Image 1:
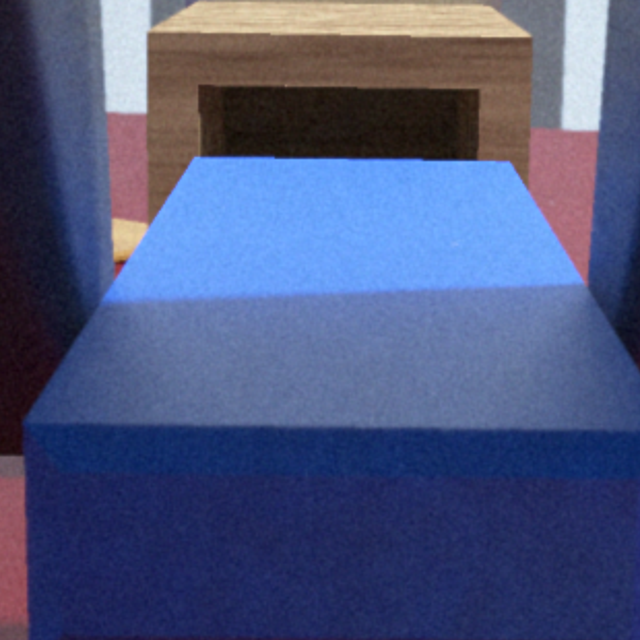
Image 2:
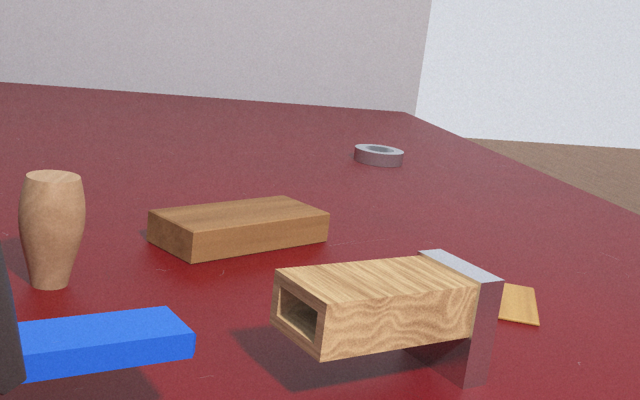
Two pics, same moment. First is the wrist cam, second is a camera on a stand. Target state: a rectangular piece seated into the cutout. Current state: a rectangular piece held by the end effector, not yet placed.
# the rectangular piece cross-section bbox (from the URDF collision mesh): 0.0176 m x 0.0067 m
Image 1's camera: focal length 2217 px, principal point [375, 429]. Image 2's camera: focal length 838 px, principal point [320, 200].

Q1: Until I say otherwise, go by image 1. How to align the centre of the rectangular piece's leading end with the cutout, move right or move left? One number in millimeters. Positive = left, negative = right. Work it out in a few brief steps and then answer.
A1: Tip at [351, 216], cutout at [338, 151]
Gap along the axis ≈ 34.1 mm
Pushed straight in, it lands at [352, 152]
Its miss has a component of 14.0 px right
Scale that way ≈ 13.97 px/mm
Offset = 14.0 / 13.97 = 1.0 mm
Answer: 1.0
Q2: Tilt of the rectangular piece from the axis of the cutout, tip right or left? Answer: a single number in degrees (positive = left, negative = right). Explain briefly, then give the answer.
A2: Tip at [351, 216]
50 mm back along its center line: [349, 410]
If it were straight, that would be at [348, 410]
The difference has a component of 0.9 px right
At about 28.82 px/mm, that's 0.9 / 28.82 = 0.0 mm
Its rear end leans asin(0.0 / 50) = 0° that way
Answer: 0
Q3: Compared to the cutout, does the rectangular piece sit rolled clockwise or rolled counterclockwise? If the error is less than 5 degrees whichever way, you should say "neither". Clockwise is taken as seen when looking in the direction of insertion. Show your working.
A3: Across its tip, its midline runs from [215, 214] to [487, 218]
Matched to the cutout, that would run from [215, 214] to [487, 218]
So it's rolled about 0°
Answer: neither
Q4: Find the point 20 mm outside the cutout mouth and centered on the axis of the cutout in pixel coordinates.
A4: [336, 185]
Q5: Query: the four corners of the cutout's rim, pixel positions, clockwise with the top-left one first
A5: [198, 84], [479, 89], [476, 217], [198, 213]
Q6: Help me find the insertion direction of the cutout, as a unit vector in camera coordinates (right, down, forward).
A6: [-0.01, -0.23, 0.97]
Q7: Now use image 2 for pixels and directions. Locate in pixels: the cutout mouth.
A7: [296, 313]
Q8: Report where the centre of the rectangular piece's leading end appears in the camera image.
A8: [182, 330]
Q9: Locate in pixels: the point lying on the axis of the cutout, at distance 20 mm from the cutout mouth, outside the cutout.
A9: [231, 322]
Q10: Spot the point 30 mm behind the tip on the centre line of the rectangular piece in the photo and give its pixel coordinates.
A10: [62, 346]
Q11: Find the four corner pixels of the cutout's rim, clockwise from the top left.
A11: [280, 285], [317, 312], [313, 344], [276, 315]
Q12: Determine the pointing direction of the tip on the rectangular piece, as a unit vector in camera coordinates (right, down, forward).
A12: [0.84, -0.04, 0.55]
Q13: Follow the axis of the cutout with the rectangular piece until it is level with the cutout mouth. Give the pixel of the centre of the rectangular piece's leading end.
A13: [298, 315]
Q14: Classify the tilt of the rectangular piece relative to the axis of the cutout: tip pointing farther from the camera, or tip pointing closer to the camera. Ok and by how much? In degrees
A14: 0 degrees
